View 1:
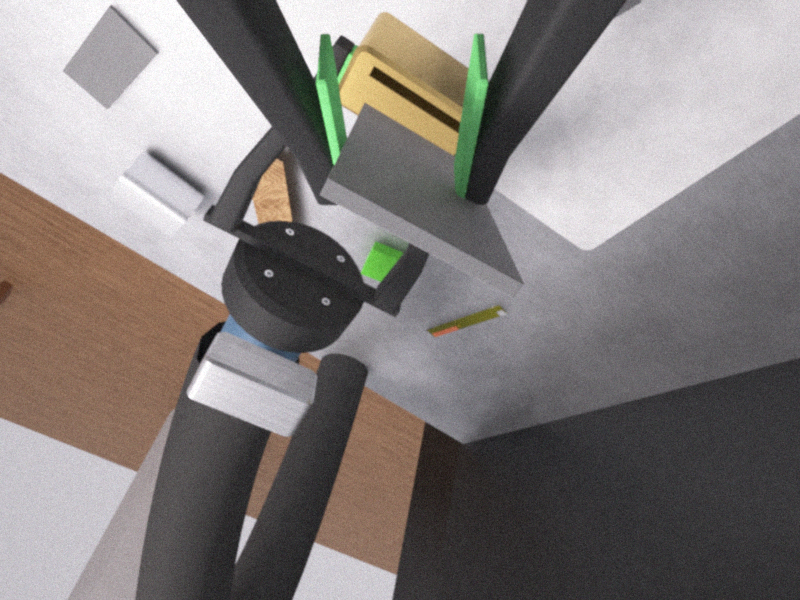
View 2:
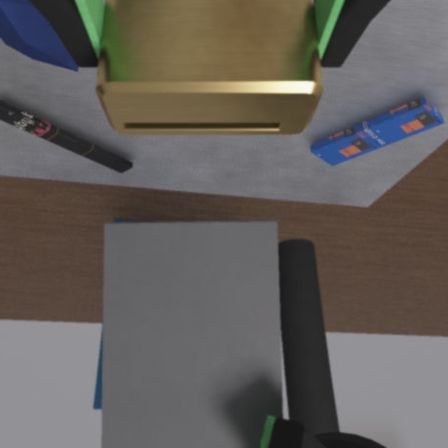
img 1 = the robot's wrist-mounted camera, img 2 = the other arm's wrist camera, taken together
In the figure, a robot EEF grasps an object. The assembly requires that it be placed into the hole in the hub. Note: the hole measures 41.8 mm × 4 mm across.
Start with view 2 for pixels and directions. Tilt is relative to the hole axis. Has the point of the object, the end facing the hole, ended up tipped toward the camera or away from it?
Toward the camera
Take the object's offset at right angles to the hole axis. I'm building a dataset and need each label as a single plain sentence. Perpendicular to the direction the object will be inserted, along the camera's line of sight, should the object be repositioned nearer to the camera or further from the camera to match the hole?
It should be repositioned further from the camera.
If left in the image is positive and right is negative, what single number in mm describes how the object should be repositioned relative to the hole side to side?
-2.4 mm
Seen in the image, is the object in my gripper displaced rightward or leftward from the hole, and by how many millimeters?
Leftward, 2.4 mm
